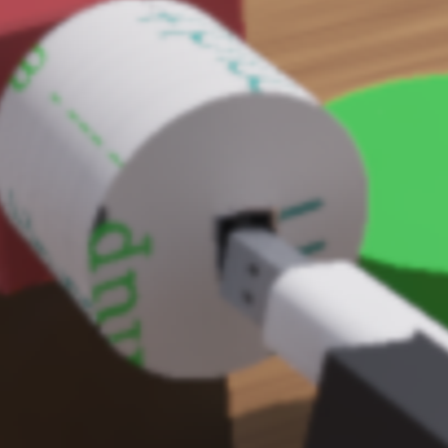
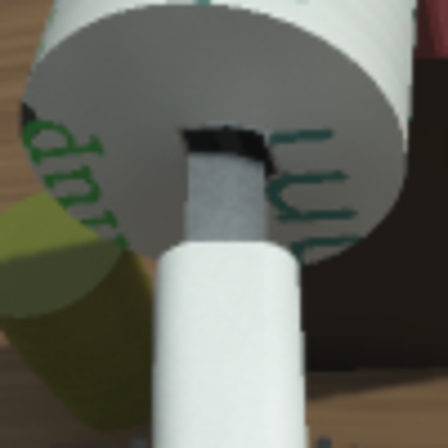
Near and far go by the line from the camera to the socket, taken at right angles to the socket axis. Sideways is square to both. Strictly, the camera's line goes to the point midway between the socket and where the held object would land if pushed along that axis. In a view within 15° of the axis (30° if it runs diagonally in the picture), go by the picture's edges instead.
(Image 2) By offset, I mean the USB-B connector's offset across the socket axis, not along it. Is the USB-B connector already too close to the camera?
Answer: No
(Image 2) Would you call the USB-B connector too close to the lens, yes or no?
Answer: No
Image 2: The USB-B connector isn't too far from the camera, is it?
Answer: Yes, it is.
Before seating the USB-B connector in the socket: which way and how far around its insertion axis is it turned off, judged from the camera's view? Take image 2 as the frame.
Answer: clockwise 16°
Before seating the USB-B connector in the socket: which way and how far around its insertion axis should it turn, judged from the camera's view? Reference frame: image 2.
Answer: counterclockwise 16°
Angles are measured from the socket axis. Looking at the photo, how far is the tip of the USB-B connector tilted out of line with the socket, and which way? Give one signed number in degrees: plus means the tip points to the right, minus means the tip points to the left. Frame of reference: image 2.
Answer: -8°
